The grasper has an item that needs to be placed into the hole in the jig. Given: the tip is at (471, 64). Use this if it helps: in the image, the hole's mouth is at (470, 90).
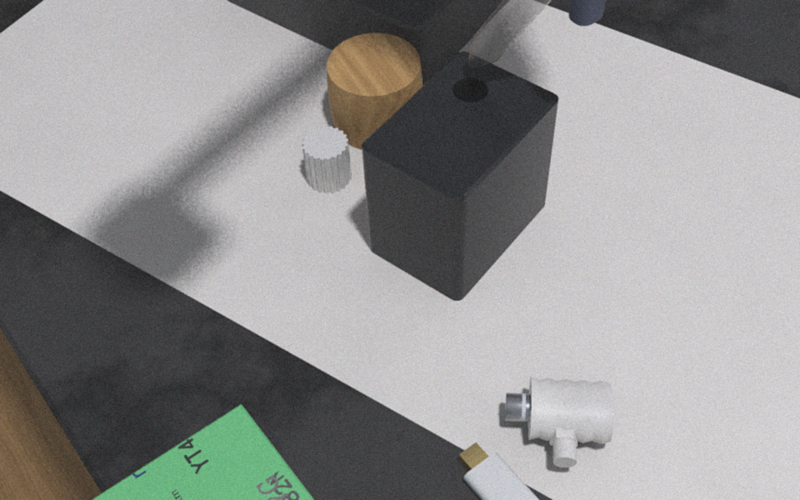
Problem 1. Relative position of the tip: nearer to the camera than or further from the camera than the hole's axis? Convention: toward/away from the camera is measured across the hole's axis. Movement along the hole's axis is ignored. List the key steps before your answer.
Tip at (471, 64), hole at (470, 90)
Gap along the axis ≈ 5.5 mm
Pushed straight in, it lands at (471, 76)
Its miss has a component of 13.2 px further from the camera
Scale that way ≈ 2.0 px/mm
Offset = 13.2 / 2.0 = 6.6 mm
Answer: further
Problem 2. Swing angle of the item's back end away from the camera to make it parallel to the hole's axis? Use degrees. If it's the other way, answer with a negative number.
10
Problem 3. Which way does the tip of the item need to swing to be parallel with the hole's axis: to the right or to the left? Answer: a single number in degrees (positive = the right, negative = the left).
26
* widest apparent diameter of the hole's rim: 35 px
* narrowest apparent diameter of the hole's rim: 24 px
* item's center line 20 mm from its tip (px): (500, 31)
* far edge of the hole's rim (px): (470, 78)
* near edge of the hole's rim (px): (469, 102)
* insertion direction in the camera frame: [0.03, 0.61, 0.79]
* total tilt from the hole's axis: 28°
